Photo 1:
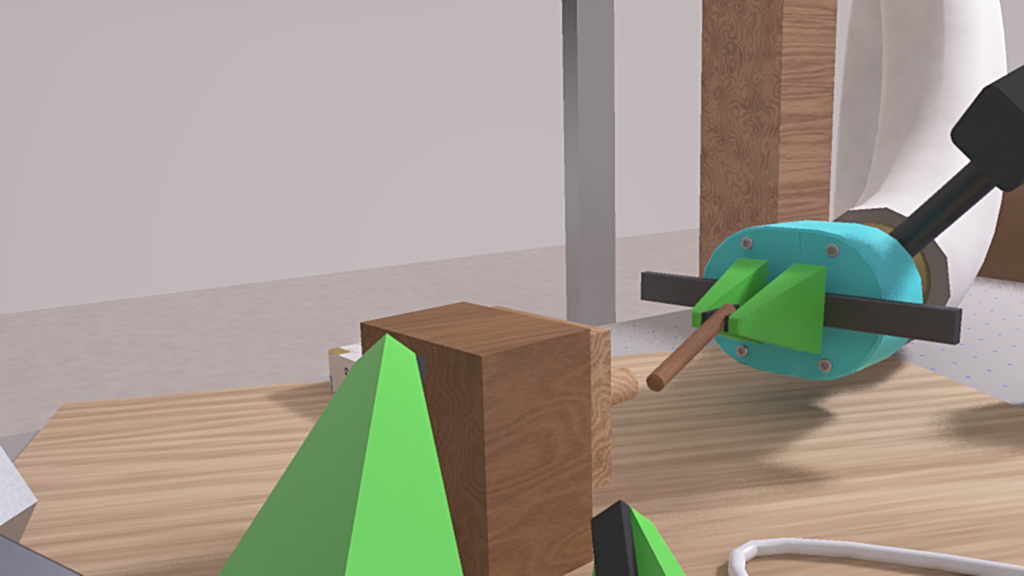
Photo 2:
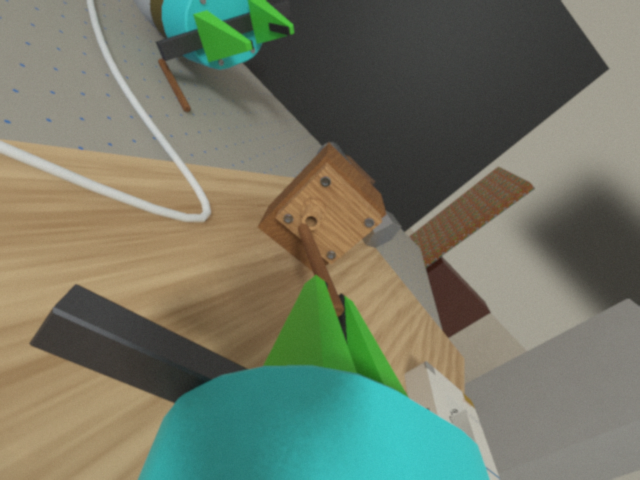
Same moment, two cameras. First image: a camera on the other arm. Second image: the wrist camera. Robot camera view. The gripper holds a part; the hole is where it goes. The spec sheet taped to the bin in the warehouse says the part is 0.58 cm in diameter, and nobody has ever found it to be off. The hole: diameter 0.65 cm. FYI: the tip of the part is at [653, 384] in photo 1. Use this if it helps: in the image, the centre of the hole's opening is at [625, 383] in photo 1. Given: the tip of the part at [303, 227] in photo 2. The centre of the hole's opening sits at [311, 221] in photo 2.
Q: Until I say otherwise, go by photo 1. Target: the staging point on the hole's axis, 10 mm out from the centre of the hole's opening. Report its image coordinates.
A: [648, 376]
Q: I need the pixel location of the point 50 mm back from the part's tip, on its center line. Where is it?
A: [717, 322]
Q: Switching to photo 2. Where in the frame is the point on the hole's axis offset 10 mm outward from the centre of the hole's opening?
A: [309, 230]
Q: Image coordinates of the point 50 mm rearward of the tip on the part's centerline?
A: [328, 292]
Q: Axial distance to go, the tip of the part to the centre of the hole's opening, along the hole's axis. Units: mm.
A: 9 mm
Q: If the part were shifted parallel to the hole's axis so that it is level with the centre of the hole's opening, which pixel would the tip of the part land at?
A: [305, 220]
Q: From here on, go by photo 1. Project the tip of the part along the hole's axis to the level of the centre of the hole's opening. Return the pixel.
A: [633, 390]
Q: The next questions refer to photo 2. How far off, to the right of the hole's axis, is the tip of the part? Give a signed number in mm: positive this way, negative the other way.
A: -3
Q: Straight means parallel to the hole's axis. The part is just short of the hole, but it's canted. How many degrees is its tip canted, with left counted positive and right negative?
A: +17°
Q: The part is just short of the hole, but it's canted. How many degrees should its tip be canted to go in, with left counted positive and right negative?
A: -17°
